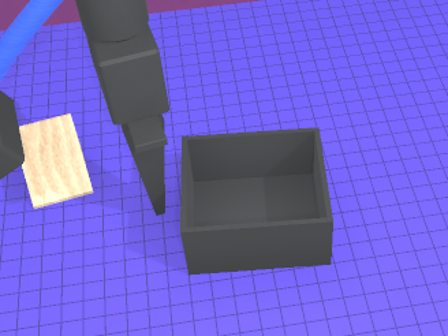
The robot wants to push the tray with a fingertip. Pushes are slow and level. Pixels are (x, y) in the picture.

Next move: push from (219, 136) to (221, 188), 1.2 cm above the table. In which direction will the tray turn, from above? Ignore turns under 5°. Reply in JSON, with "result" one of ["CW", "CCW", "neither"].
{"result": "CCW"}
